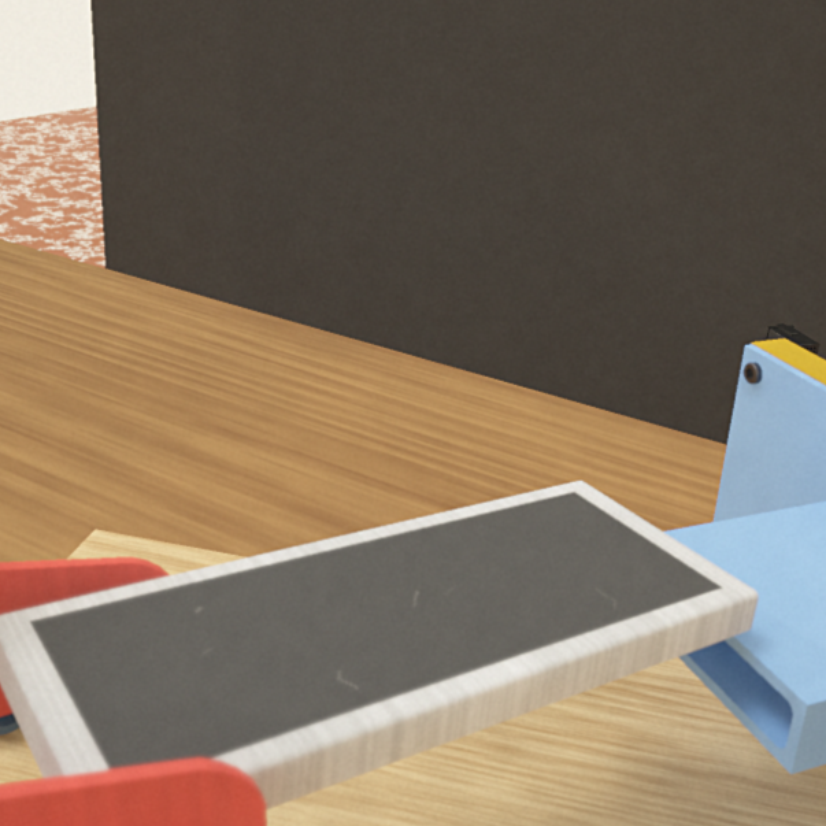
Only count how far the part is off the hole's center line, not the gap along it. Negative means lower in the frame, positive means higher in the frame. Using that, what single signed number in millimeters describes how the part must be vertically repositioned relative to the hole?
-19 mm
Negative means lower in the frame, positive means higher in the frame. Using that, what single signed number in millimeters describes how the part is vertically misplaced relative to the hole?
+19 mm
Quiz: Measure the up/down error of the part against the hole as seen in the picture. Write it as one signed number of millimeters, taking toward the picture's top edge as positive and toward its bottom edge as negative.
+19 mm
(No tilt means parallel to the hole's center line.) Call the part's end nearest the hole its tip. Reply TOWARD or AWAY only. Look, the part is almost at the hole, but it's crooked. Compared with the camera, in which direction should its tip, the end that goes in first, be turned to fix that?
TOWARD
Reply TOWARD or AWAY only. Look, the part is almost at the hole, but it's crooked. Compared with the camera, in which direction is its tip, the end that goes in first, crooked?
AWAY
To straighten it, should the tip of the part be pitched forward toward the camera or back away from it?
The tip should be pitched forward toward the camera.
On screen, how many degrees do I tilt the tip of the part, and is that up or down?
4°, down
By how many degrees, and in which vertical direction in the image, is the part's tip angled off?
4° up
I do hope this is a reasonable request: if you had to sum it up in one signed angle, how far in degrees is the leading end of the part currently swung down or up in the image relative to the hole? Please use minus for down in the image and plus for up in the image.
+4°
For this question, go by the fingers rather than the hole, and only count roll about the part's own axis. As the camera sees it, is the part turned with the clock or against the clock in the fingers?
with
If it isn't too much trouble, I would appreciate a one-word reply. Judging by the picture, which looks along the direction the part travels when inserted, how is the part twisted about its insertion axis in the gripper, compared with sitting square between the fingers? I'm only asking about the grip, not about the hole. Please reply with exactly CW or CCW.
CW
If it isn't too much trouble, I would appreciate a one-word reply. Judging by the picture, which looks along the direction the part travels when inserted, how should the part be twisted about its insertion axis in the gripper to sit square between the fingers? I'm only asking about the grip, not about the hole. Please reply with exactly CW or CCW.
CCW
